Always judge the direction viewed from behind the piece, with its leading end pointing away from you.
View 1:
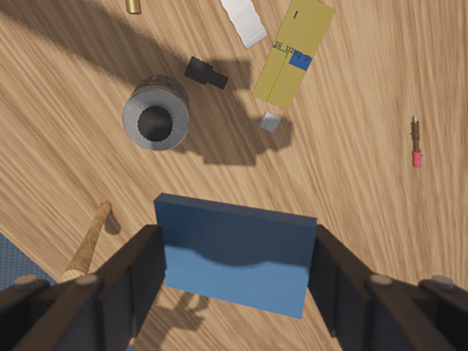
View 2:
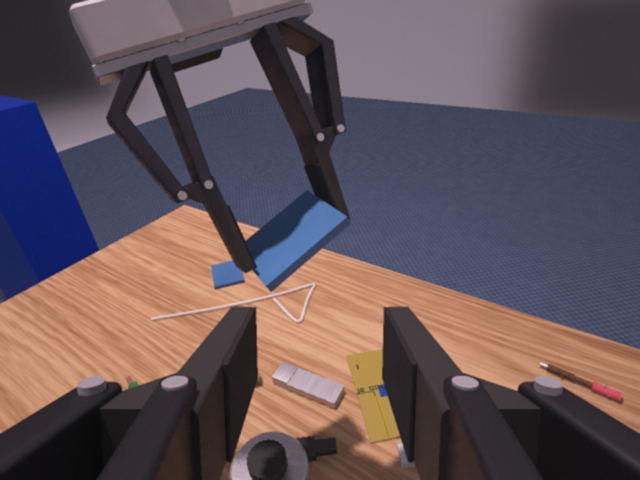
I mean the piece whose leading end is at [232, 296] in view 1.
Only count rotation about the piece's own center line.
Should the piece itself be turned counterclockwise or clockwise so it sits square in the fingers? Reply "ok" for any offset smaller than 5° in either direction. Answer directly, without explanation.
Counterclockwise
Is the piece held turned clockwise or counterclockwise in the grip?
Clockwise
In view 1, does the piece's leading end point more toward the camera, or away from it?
Away
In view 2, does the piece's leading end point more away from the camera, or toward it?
Toward
